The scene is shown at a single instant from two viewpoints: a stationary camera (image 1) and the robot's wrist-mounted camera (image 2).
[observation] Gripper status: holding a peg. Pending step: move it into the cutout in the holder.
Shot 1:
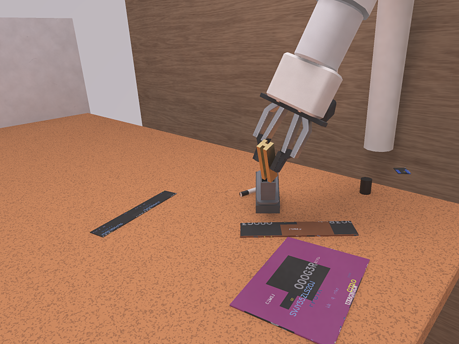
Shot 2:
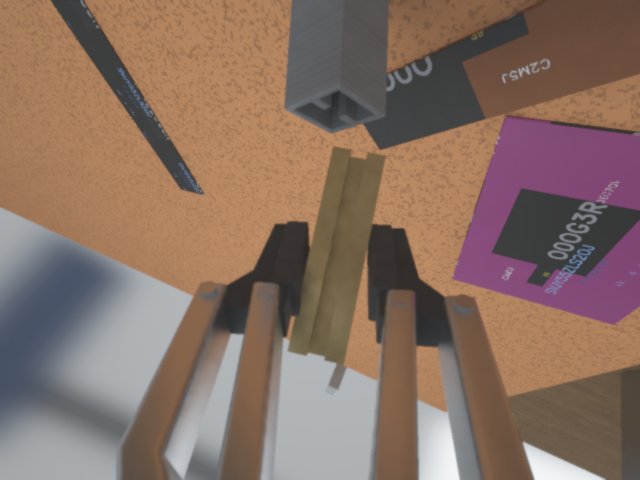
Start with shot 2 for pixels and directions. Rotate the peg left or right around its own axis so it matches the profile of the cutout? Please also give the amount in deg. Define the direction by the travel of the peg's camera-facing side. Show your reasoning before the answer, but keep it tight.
Across its tip, its midline runs from [334, 156] to [383, 165]
Matched to the cutout, that would run from [339, 162] to [379, 158]
So it's rolled about 38° right
Final answer: 38 degrees left

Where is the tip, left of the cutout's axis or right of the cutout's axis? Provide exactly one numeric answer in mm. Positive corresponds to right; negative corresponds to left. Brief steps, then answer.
Tip at [358, 160], cutout at [334, 113]
Gap along the axis ≈ 13.0 mm
Pushed straight in, it lands at [360, 123]
Its miss has a component of 25.8 px right
Scale that way ≈ 3.03 px/mm
Offset = 25.8 / 3.03 = 8.5 mm
Final answer: 8.5

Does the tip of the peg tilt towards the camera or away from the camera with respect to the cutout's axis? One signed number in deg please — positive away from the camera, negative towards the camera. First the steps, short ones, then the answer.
If it were straight, the peg would be seen about 70° from end-on
It's seen about 69° from end-on
Its tail end leans 70 - 69 = 1° towards the camera, so its tip points away from the camera
Final answer: 1

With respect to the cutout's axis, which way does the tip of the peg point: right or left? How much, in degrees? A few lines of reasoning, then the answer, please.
Tip at [358, 160]
50 mm back along its center line: [327, 308]
If it were straight, that would be at [352, 312]
The difference has a component of 25.0 px left
At about 3.16 px/mm, that's 25.0 / 3.16 = 7.9 mm
Its tail end leans asin(7.9 / 50) = 9° that way, so its tip points right
Final answer: 9 degrees right

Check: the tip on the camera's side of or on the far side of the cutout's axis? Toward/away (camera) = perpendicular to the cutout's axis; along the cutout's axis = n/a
Far side

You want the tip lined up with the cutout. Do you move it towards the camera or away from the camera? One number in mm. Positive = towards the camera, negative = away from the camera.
7.0
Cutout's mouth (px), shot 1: [268, 176]
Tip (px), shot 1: [269, 177]
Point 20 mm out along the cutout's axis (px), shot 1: [268, 168]
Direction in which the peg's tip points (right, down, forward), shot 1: [0.18, 0.70, 0.70]
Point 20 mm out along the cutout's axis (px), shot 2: [331, 173]
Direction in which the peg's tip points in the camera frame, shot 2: [0.21, -0.97, 0.14]
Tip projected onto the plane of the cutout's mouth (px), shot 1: [269, 182]

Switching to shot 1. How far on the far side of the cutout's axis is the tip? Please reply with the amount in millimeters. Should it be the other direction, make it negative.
-10.7

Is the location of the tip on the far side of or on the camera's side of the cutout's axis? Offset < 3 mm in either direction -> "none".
Camera's side
